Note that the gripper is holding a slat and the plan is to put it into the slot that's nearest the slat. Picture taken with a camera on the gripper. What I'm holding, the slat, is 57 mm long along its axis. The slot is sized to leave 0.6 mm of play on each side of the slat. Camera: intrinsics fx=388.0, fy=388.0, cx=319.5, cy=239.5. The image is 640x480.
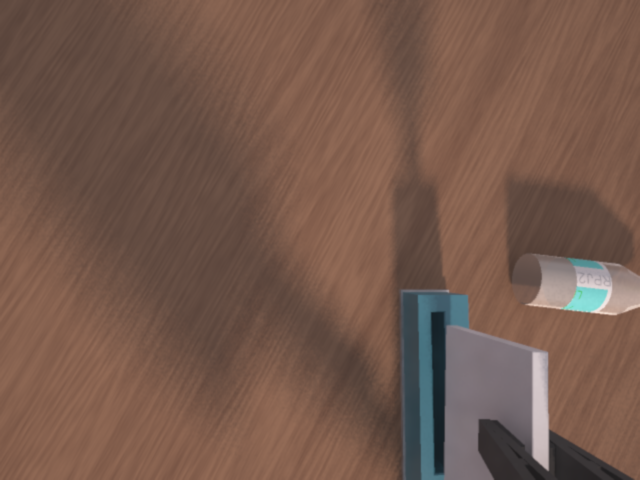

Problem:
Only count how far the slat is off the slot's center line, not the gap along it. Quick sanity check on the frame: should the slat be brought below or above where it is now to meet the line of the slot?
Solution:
Above

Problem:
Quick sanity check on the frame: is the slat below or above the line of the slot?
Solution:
Below

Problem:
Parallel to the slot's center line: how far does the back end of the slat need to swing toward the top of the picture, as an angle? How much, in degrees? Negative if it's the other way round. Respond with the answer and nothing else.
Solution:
0

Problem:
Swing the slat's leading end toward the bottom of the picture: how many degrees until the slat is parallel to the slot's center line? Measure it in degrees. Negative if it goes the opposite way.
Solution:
0

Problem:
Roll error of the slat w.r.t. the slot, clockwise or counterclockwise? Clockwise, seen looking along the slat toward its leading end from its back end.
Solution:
clockwise

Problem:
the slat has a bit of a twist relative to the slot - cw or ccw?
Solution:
cw
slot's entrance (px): (439, 391)
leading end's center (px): (450, 405)
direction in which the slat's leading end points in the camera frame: [-0.13, 0.08, 0.99]
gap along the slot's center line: 4.8 mm
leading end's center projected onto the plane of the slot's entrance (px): (446, 402)
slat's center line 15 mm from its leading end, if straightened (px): (465, 418)
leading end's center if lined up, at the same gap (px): (443, 395)
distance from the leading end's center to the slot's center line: 5.5 mm
